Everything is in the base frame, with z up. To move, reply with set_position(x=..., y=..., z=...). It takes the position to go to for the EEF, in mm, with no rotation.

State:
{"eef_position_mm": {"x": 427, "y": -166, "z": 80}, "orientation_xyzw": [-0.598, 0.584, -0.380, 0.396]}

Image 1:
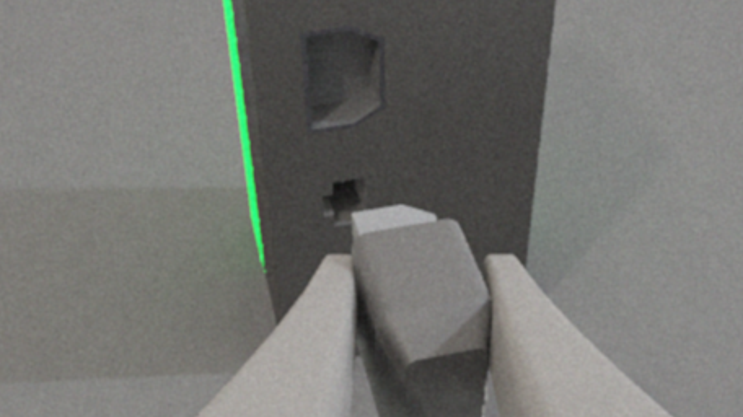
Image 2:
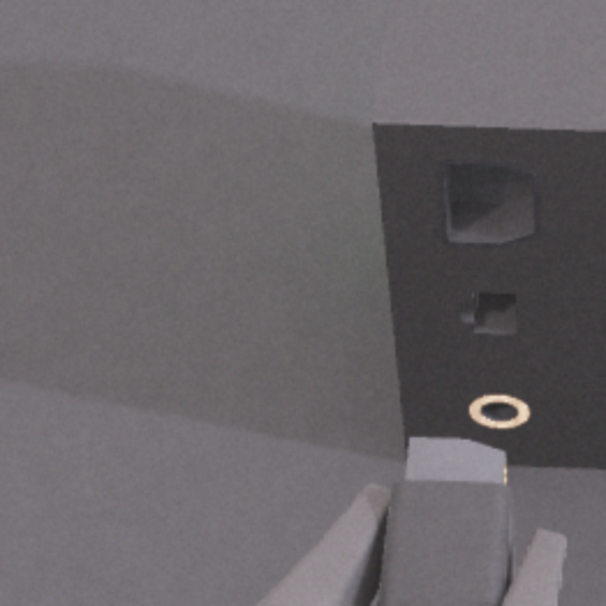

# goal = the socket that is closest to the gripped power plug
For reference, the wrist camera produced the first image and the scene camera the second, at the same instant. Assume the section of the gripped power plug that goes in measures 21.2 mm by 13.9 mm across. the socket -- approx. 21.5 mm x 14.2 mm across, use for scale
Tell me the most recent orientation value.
[-0.598, 0.584, -0.380, 0.396]
